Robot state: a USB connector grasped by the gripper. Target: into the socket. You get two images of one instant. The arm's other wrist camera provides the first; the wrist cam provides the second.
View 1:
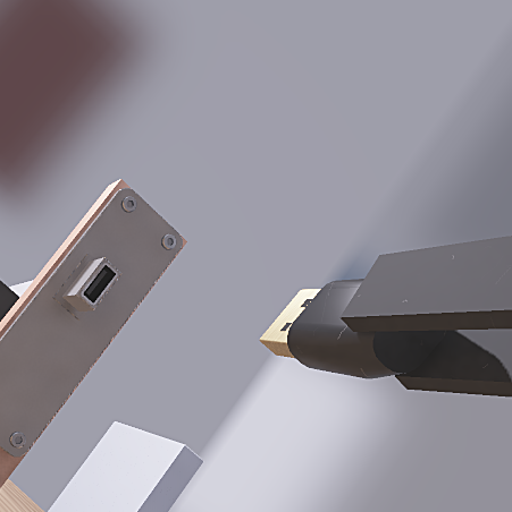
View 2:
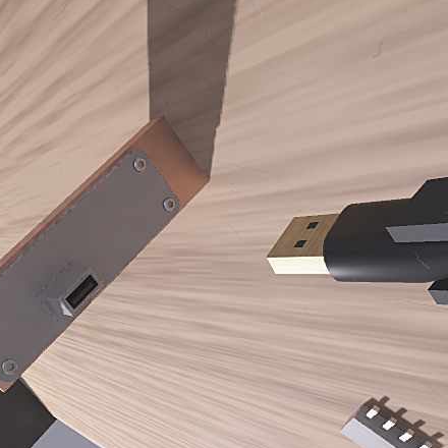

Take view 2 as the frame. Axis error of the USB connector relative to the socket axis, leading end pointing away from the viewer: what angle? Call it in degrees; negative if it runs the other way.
-11
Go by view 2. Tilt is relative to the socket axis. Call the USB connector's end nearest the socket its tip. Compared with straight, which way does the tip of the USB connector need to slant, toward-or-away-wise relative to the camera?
Away from the camera
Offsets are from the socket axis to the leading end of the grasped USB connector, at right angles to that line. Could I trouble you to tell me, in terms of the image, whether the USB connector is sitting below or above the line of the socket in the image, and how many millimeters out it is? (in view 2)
Above, 13.0 mm
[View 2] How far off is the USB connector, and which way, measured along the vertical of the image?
13.0 mm toward the top
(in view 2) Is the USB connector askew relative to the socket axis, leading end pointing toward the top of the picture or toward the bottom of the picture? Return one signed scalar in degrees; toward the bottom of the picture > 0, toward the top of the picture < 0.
1
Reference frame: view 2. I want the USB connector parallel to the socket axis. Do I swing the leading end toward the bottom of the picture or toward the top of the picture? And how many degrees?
1° up
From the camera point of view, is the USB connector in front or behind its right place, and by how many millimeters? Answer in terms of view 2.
Behind, 2.1 mm
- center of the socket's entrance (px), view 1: [99, 283]
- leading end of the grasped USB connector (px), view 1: [288, 322]
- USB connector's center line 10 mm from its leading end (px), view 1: [319, 324]
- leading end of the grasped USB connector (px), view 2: [284, 245]
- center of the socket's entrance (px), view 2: [82, 291]
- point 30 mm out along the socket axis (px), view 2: [125, 296]
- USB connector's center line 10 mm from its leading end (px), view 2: [333, 242]
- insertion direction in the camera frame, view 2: [-0.41, 0.01, 0.91]
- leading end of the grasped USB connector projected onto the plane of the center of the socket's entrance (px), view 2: [89, 252]
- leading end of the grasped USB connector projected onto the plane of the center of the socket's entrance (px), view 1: [97, 325]
